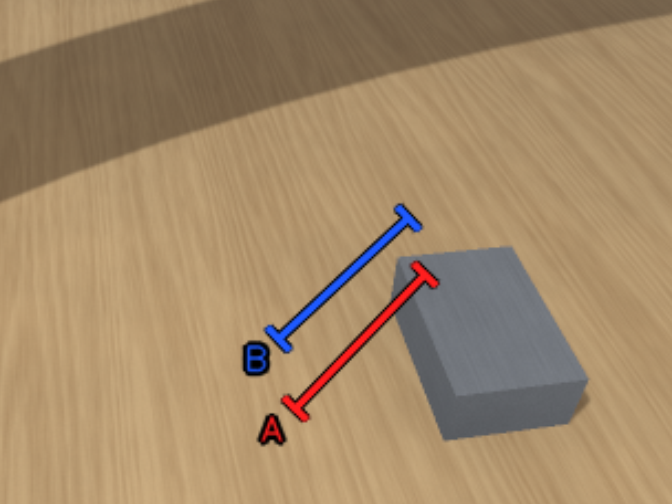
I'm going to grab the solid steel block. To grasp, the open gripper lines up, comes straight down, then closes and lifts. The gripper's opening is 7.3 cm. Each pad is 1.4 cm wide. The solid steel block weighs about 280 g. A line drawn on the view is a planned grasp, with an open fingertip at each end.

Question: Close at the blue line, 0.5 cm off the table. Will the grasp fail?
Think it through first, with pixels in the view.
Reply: Open fingertips: [278, 338] and [408, 218]
Way in: clear.
Between the pads: nothing. They close 0.8 cm to the side of it.
Answer: Yes
